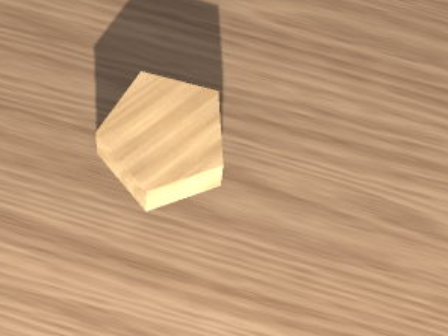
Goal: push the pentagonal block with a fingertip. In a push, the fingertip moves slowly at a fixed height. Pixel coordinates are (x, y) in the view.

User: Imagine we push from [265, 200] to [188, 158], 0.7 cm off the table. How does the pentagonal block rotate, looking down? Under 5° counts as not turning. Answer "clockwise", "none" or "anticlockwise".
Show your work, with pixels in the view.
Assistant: In the view, it goes mostly left.
The center of mass is at [164, 140].
The push's line passes through the center of mass.
Pushing left, through the center of mass, slides it with almost no turn.
Answer: none
